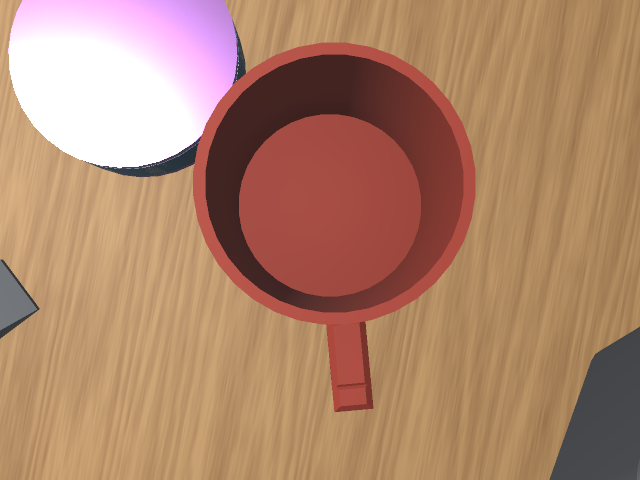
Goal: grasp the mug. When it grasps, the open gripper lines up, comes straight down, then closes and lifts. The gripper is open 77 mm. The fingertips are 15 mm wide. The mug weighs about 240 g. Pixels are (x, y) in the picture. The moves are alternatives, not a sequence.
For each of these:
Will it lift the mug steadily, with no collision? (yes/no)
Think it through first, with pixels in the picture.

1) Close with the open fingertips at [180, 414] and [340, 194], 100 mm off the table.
Way in: clear.
Between the pads: nothing. They close 3 mm short of it.
Answer: no

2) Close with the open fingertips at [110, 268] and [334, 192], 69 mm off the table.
Way in: clear.
The fingers overlap it by 29 mm from their tips.
Width at the pads: 3 mm
Once gripped, the pads press on it head-on.
Weight: about 240 g
Center of mass: [332, 214], 38 mm horizontally from the middle of where it's gripped
The pads can hold that.
Answer: yes

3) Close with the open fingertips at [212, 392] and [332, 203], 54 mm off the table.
Way in: clear.
The fingers overlap it by 44 mm from their tips.
Width at the pads: 3 mm
Once gripped, the pads press on it head-on.
Weight: about 240 g
Center of mass: [332, 214], 34 mm horizontally from the middle of where it's gripped
The pads can hold that.
Answer: yes

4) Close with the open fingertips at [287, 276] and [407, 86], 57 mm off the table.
Way in: a finger hits the mug at [283, 300].
Answer: no

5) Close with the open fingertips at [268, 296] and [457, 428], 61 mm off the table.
Way in: a finger hits the mug at [255, 300].
Answer: no
